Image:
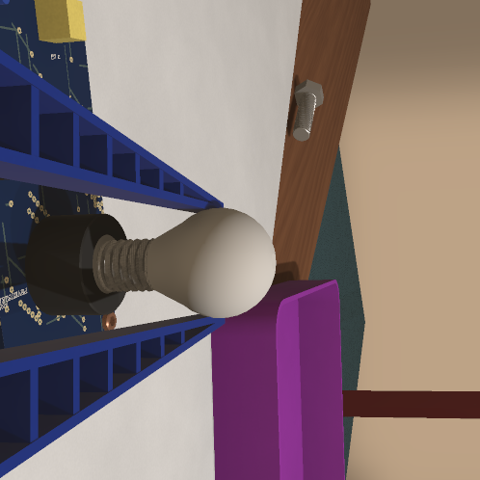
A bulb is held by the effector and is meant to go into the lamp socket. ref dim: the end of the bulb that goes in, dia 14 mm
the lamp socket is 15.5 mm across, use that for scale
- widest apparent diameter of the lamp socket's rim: 58 px
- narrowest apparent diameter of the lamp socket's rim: 29 px
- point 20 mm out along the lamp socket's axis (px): (179, 262)
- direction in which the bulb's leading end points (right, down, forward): [-0.98, 0.04, 0.17]
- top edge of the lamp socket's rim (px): (107, 234)
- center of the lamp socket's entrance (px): (107, 264)
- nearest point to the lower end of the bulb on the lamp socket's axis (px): (108, 264)
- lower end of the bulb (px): (108, 266)
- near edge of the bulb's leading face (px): (95, 266)
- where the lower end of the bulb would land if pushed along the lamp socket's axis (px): (107, 266)
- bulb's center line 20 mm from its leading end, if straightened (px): (180, 264)
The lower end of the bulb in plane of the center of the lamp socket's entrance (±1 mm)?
yes
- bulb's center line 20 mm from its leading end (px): (180, 263)
